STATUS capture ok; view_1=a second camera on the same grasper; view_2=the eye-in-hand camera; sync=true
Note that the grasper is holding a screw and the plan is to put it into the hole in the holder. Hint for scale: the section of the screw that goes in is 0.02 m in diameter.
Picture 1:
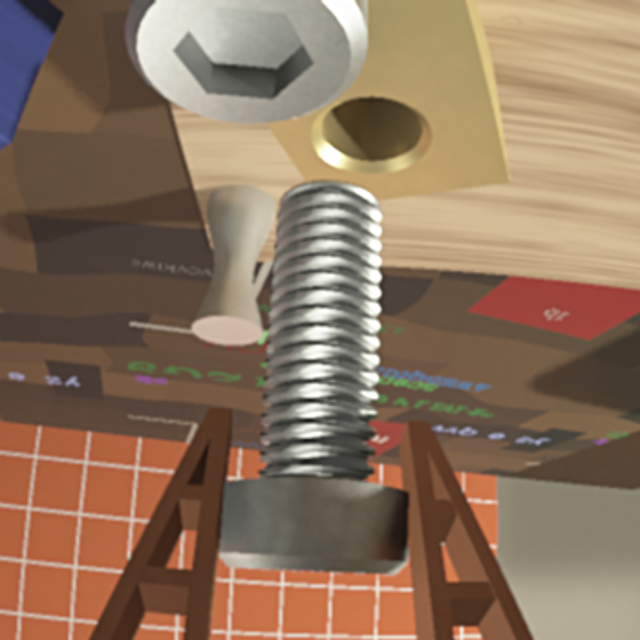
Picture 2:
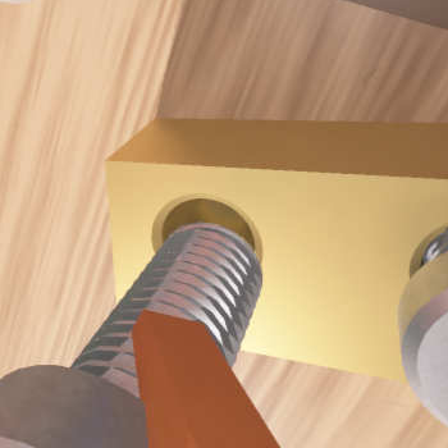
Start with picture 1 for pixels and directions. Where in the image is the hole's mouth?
(371,137)
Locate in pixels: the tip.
(329,206)
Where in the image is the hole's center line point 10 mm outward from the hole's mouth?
(371,173)
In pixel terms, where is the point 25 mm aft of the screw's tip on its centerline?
(323,326)
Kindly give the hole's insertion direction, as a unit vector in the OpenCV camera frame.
[0.04, -0.97, 0.24]
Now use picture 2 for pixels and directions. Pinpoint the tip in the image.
(211,267)
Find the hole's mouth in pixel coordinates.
(204,245)
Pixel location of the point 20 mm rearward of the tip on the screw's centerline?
(179,324)
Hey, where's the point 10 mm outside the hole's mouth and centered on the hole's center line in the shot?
(194,265)
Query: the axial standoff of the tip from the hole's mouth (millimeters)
21.2
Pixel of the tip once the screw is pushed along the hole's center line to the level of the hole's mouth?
(231,222)
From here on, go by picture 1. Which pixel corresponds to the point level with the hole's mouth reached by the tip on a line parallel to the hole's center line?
(333,125)
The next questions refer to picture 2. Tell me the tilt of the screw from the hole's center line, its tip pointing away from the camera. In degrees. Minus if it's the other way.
0
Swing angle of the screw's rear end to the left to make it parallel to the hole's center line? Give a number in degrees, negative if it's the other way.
-2
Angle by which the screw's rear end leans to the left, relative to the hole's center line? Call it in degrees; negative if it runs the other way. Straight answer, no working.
2
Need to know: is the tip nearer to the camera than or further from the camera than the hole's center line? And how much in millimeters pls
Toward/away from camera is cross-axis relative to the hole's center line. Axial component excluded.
8.3 mm nearer
